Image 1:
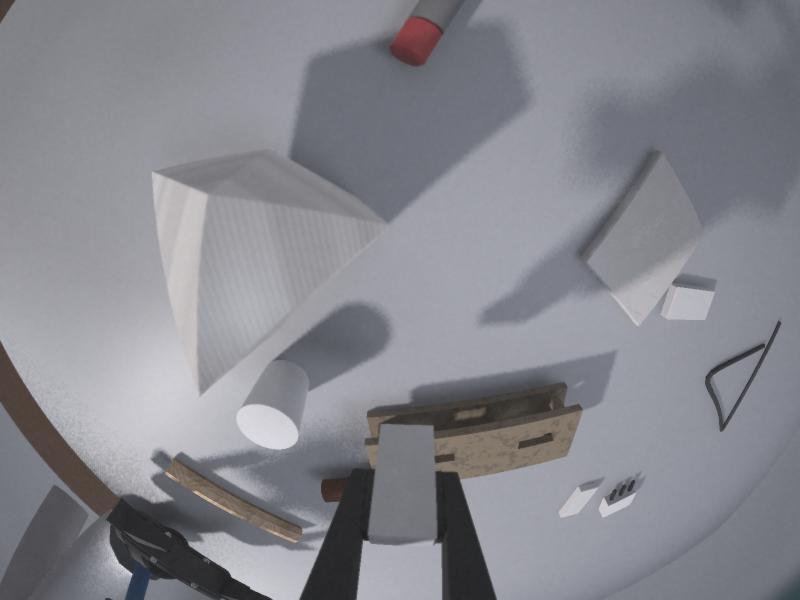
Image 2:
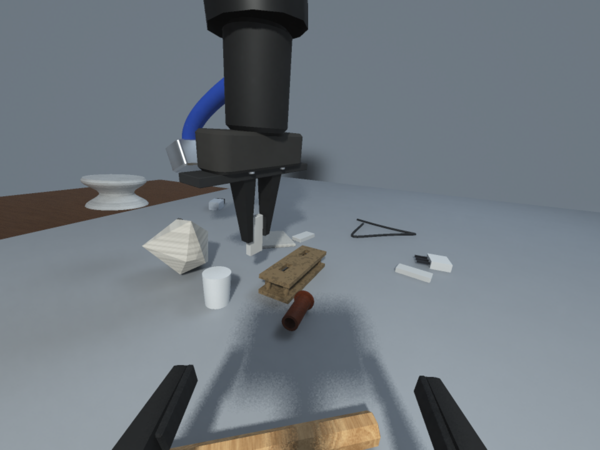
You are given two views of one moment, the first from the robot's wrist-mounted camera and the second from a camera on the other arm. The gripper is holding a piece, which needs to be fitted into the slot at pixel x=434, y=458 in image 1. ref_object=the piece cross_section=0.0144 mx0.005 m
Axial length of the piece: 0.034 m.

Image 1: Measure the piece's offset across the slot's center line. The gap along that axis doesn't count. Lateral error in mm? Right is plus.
-7.6 mm
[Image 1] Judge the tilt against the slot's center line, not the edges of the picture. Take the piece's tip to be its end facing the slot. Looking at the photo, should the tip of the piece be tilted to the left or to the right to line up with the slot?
To the left.
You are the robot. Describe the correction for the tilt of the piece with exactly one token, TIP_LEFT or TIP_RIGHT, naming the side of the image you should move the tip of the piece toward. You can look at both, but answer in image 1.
TIP_LEFT
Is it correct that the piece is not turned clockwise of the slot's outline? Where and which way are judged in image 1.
No
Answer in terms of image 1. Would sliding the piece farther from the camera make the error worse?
No
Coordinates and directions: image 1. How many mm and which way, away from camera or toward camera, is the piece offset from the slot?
27.5 mm toward the camera.
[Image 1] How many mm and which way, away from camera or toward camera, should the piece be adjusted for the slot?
27.5 mm away from the camera.
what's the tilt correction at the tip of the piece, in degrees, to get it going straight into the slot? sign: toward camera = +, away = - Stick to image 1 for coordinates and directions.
-2°
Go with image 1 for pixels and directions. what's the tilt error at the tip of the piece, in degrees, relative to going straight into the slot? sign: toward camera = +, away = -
+2°
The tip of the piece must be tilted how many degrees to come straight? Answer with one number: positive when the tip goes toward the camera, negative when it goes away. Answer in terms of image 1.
-2°
